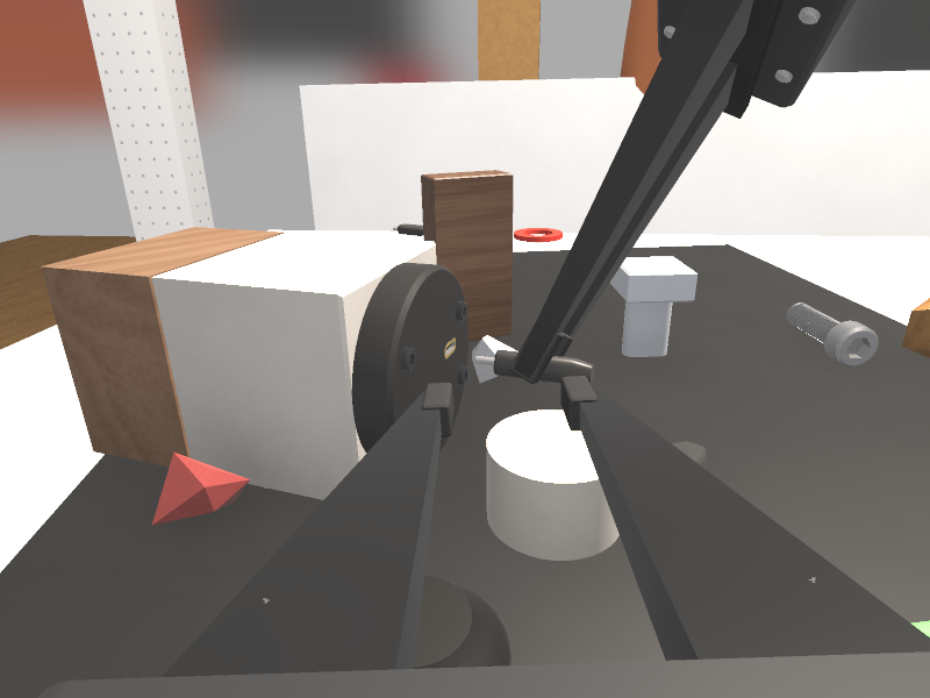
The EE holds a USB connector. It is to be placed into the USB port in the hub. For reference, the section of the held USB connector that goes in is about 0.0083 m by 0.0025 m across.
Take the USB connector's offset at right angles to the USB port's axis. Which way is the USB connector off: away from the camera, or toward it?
toward

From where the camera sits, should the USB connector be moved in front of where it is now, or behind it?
behind

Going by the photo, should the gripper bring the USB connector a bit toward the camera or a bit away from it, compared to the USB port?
A bit away from the camera, 2 mm.

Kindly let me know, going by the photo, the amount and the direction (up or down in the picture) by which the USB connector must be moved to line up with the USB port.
Up, 3 mm

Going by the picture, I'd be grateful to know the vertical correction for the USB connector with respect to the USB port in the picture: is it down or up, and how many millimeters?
Up, 3 mm

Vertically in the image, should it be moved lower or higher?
Higher
